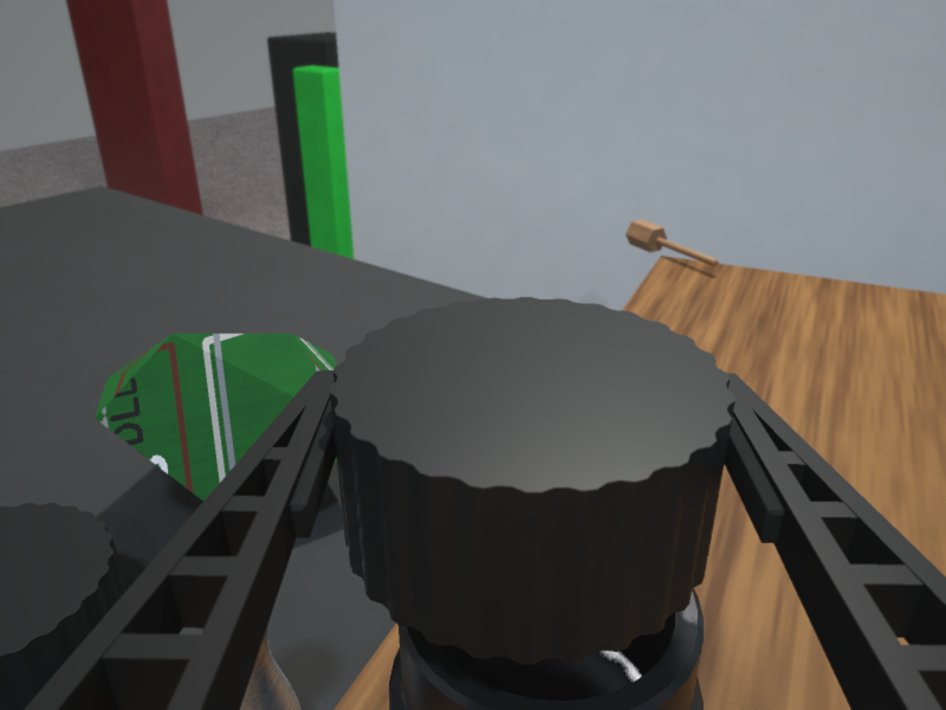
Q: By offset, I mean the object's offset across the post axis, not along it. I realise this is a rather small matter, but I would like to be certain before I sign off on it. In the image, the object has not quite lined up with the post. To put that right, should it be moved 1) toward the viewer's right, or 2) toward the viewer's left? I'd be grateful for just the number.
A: 1

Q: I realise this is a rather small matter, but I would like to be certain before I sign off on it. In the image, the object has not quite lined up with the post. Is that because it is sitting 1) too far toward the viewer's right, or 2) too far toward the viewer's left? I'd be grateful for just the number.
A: 2

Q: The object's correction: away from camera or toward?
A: Toward the camera.
